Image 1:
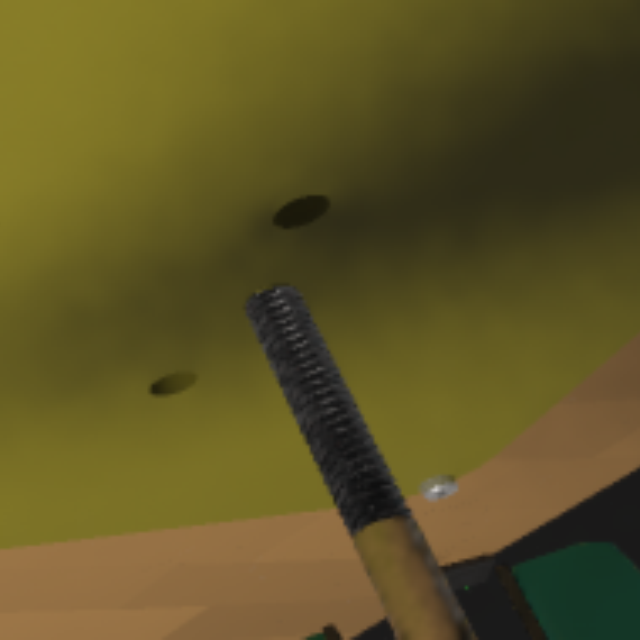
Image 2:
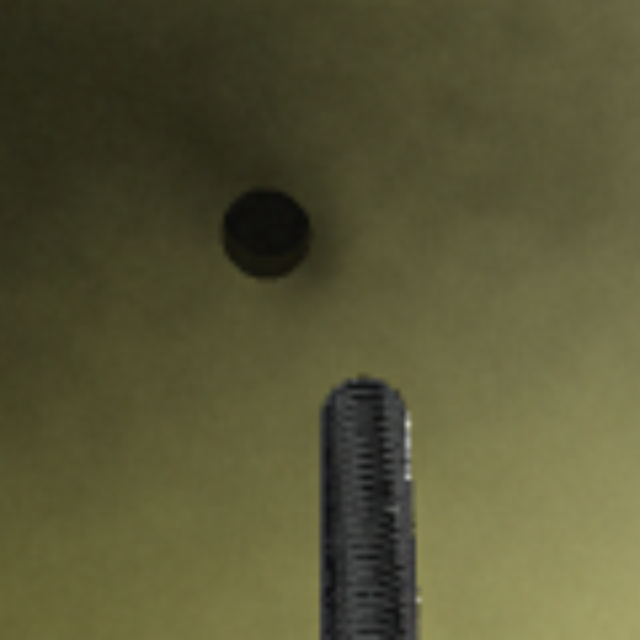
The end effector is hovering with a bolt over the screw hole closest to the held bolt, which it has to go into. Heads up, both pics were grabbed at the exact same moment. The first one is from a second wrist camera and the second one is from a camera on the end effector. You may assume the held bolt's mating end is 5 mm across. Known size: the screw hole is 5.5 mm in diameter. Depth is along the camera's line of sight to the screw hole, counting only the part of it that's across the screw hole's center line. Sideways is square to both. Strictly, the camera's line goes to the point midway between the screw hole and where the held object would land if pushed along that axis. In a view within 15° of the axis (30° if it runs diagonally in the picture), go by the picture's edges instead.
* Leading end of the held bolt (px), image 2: (364,414)
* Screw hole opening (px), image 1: (301,211)
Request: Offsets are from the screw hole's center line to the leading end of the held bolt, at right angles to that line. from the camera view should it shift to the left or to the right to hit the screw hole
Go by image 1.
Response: to the right
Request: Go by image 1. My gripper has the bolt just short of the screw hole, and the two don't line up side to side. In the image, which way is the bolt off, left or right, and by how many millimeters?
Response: Left, 6 mm
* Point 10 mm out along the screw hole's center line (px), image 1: (356,311)
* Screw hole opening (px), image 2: (266,234)
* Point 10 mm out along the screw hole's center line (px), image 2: (260,317)
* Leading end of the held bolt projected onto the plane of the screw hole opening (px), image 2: (362,333)
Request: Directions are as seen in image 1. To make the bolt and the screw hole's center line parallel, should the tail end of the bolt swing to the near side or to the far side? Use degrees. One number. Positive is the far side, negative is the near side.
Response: 7
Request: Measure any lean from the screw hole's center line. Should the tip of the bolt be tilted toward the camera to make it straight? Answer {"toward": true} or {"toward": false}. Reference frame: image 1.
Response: {"toward": true}
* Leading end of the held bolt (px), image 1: (271,300)
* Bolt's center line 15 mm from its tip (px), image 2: (369,621)
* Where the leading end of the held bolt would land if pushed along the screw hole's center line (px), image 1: (226,211)
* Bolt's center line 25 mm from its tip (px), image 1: (424,613)
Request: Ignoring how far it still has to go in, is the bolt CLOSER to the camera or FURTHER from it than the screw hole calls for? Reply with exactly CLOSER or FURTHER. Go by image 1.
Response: CLOSER
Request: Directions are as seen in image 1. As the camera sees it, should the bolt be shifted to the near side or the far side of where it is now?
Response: the far side
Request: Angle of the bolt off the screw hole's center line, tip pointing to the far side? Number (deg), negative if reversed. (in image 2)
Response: -7
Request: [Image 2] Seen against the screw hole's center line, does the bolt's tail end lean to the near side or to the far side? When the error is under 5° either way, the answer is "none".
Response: Far side
